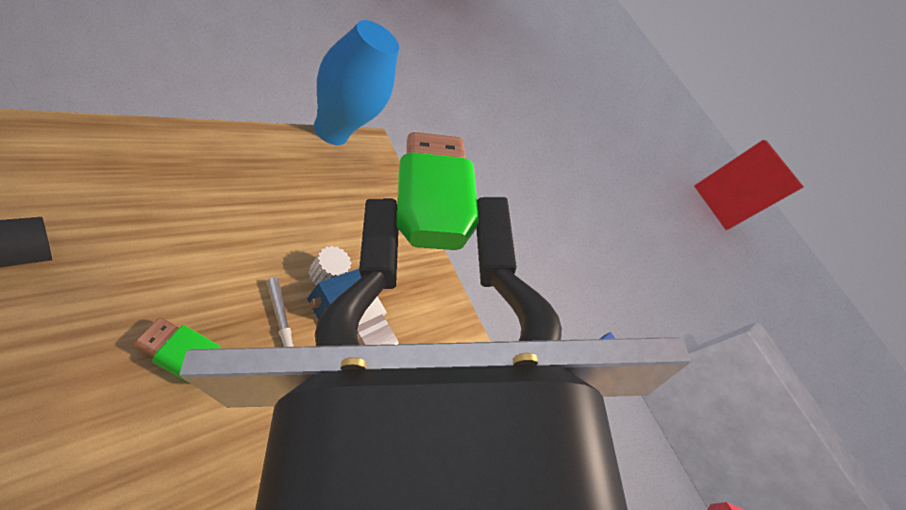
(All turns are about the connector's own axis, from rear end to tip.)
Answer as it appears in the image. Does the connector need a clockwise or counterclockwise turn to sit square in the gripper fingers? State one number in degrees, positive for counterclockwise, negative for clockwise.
10
